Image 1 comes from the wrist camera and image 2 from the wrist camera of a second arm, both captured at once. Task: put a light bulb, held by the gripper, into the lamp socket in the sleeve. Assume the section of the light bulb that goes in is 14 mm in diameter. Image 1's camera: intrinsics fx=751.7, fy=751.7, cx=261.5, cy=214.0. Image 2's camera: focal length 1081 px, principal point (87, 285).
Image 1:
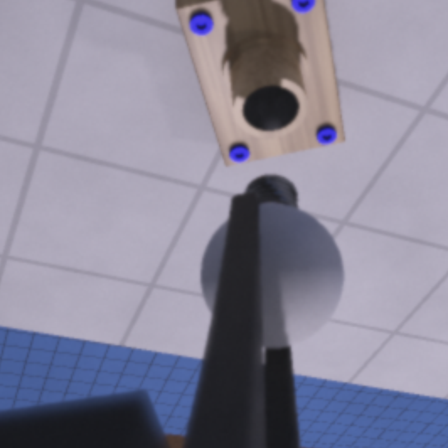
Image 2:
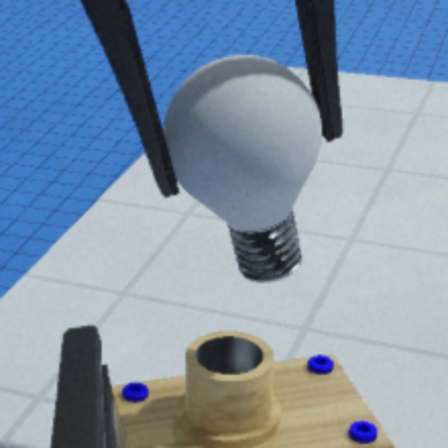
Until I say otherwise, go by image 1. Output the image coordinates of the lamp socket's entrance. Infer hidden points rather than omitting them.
(270, 109)
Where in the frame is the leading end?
(270, 196)
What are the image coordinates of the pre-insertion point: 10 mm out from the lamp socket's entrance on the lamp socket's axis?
(274, 133)
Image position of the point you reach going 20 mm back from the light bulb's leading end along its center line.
(271, 243)
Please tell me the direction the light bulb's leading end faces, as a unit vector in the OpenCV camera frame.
[0.00, -0.55, 0.84]
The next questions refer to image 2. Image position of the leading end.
(270, 264)
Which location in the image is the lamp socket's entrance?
(229, 355)
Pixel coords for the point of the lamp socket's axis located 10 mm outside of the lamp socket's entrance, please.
(230, 317)
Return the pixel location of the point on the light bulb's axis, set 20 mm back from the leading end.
(253, 185)
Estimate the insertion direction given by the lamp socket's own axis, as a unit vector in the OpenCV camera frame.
[0.05, 0.86, 0.51]
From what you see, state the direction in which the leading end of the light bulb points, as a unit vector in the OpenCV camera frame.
[0.27, 0.78, 0.56]
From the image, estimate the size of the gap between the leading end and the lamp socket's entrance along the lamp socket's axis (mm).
24.6
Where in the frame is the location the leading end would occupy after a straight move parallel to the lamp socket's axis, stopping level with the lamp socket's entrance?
(267, 360)
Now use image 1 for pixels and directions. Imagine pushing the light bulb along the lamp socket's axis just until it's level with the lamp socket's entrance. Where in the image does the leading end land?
(261, 133)
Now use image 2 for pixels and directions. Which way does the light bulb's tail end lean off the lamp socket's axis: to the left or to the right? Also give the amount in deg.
12.0° left
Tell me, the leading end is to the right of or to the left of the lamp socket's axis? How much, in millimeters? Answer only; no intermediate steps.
8.4 mm right
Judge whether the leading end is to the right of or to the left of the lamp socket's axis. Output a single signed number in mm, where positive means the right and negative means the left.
8.4
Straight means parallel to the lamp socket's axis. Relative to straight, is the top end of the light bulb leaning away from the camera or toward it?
It leans 6.7 degrees toward the camera.
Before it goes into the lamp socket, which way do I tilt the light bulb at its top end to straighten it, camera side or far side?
Far side
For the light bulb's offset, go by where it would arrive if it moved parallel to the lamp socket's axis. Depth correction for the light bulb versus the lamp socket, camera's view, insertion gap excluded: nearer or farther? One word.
farther
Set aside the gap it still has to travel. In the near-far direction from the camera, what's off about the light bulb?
It's too near the camera.
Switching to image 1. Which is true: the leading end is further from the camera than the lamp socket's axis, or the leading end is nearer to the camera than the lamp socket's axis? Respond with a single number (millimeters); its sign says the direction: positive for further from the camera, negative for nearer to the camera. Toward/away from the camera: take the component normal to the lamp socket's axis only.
7.8
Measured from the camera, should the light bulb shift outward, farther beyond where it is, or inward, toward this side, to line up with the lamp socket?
Inward
